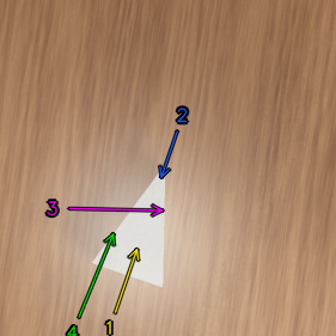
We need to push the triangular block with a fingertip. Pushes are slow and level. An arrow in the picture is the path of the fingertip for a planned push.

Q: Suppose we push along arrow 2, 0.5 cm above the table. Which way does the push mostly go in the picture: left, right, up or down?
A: down

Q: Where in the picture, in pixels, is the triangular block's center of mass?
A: [139, 238]

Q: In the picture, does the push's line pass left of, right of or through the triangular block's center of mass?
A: Through it

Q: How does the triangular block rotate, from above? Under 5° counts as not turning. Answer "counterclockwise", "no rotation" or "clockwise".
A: no rotation
